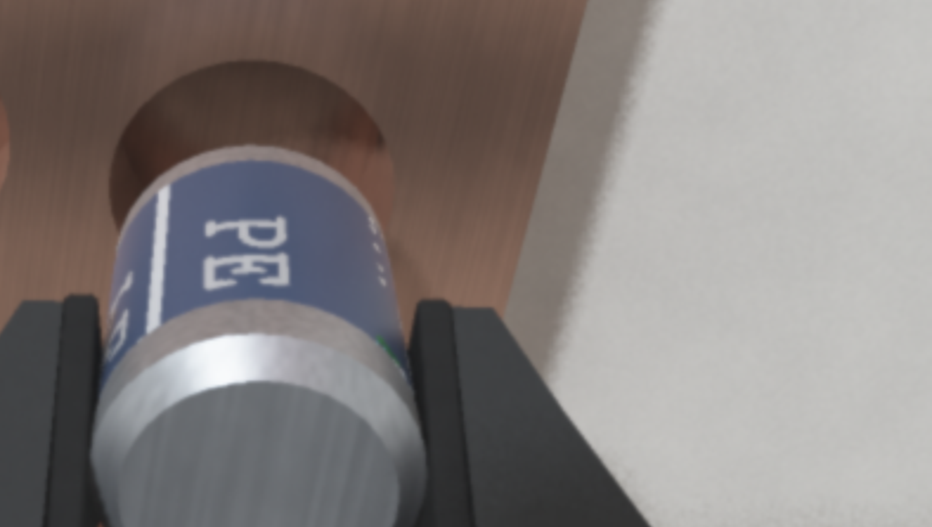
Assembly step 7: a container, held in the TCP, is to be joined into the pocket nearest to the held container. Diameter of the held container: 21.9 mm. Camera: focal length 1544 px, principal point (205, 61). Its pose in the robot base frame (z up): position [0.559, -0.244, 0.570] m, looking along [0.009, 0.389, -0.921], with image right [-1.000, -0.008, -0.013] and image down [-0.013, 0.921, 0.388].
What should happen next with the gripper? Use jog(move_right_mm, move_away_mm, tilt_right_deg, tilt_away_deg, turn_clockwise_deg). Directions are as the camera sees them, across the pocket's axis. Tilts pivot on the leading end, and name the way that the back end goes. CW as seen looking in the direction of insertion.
jog(0.2, 0.1, 0, 0, 0)

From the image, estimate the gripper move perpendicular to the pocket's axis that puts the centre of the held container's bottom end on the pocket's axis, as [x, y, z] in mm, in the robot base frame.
[-0.2, 0.1, 0.0]

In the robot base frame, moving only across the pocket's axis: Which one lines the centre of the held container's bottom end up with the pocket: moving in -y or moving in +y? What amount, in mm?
+y, 0.1 mm

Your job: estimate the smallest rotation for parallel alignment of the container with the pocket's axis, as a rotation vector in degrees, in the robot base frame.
[0, 0, 0]

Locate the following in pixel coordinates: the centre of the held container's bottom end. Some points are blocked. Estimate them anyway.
(251, 255)

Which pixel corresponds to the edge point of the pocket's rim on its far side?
(254, 313)

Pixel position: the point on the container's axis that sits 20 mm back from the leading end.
(255, 398)

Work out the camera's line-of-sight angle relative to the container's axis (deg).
30°

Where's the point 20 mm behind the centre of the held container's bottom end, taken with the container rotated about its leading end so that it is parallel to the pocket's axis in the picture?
(254, 398)

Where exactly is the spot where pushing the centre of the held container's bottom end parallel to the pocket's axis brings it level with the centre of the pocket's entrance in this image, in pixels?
(249, 190)
